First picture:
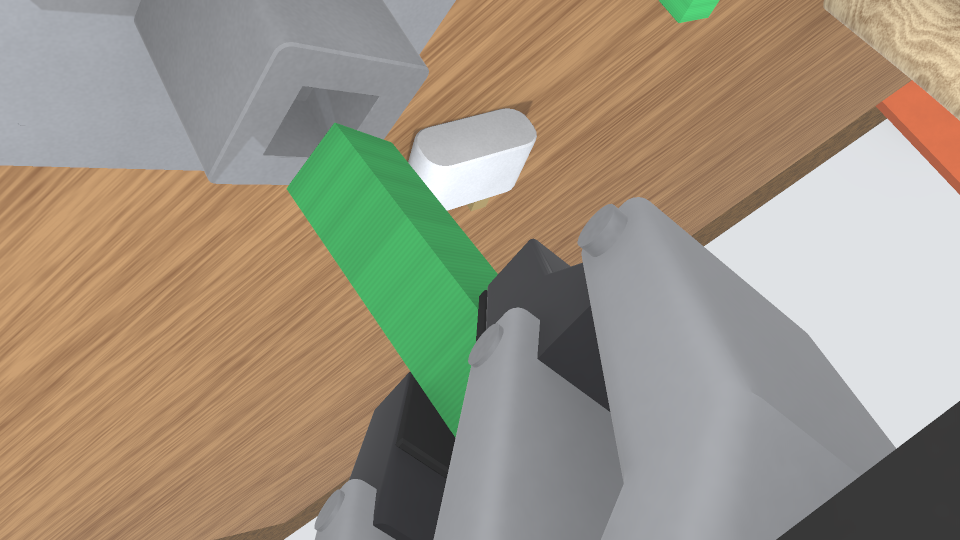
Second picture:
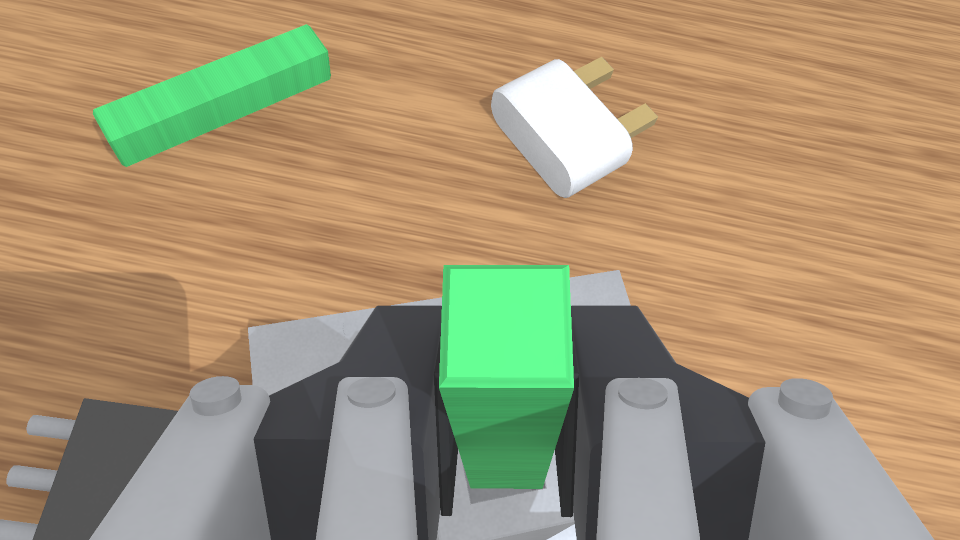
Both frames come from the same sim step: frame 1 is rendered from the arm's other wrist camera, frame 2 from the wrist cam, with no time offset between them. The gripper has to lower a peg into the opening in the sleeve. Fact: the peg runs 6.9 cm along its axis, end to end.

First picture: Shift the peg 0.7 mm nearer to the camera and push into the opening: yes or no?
No. That move goes the wrong way. Tilt the peg's rear end 6° to the left and 5° further from the camera, pivoting on its tip. Roll it 13° anticlockwise, as seen from its rear end. Shift the peg 0.7 mm further from the camera. Then slide it straight in.
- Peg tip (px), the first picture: [338, 161]
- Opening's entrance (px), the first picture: [322, 126]
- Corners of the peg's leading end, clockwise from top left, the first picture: [332, 124], [383, 142], [342, 194], [290, 182]
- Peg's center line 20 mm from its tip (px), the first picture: [406, 253]
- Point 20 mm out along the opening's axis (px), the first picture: [377, 224]
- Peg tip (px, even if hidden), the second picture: [506, 453]
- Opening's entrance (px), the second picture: [500, 456]
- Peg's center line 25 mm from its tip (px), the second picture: [506, 422]
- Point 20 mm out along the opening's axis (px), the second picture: [515, 432]
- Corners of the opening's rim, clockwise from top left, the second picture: [456, 426], [527, 413], [545, 487], [471, 503]
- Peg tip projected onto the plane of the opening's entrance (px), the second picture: [501, 461]
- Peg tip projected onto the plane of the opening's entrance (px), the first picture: [317, 125]
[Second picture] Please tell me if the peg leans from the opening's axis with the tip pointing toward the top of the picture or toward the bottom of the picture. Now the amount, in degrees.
Up, 1°
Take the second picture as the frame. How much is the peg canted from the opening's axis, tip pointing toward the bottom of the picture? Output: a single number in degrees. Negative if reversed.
-1
